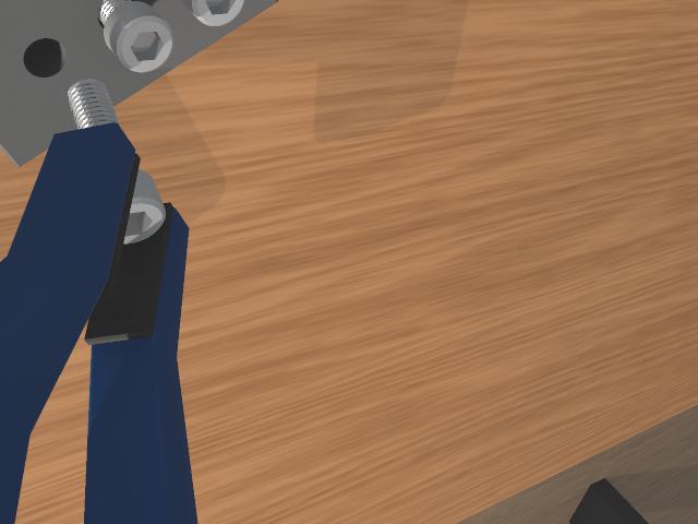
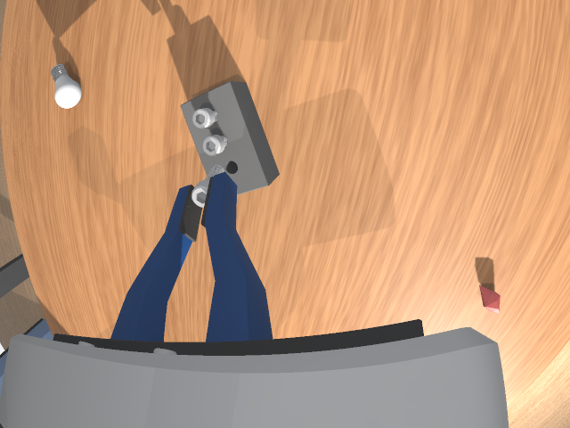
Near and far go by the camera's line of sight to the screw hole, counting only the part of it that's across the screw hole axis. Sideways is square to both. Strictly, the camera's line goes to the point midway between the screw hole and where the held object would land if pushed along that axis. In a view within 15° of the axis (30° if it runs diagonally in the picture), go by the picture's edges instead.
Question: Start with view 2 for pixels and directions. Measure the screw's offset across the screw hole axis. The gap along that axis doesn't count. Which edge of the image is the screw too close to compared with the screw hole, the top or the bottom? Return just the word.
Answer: top

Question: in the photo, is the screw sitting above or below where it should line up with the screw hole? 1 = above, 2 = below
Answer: 1

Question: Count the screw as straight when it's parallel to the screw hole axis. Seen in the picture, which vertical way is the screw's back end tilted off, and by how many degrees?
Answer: Down, 13°

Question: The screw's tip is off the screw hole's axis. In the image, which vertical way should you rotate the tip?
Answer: Down

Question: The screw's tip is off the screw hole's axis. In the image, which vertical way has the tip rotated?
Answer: Up

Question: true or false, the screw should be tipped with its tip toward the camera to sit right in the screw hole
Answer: true
